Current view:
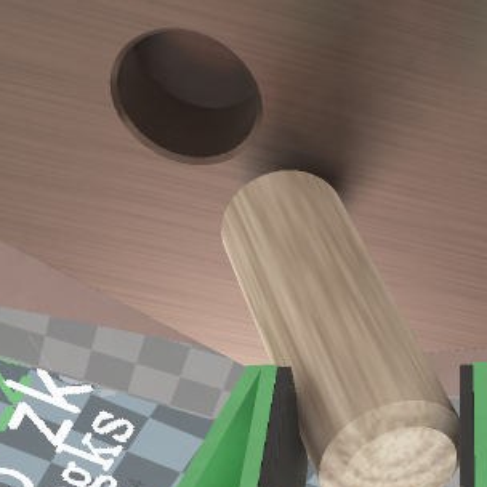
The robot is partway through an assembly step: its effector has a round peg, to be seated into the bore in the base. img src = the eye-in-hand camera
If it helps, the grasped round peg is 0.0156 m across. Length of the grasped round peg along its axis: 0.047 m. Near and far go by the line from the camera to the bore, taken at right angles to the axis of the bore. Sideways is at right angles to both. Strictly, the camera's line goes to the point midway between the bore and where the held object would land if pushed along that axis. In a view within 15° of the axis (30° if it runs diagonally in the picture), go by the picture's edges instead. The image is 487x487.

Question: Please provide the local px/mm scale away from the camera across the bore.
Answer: 7.4
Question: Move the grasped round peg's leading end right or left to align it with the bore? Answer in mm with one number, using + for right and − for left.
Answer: -14
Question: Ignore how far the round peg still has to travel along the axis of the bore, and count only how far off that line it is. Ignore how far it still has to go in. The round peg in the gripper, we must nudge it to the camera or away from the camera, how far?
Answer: To the camera, 10 mm.
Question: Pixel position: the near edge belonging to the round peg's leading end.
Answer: (290, 176)
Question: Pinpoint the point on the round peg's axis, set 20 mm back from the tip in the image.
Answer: (324, 312)
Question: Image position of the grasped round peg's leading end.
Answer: (280, 218)
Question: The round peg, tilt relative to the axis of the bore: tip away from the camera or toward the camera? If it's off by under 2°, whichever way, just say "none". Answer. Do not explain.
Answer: Away
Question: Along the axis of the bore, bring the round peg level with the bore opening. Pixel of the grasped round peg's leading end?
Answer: (283, 204)
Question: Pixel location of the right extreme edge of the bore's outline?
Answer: (255, 122)
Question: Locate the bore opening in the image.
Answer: (187, 100)
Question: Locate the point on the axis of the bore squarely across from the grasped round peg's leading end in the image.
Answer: (182, 114)
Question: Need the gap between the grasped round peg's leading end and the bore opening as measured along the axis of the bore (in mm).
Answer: 3
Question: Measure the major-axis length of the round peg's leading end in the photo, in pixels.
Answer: 96
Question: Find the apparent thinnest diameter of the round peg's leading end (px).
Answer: 81
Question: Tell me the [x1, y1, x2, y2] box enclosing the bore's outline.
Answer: [116, 34, 256, 160]
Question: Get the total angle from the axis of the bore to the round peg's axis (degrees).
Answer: 21
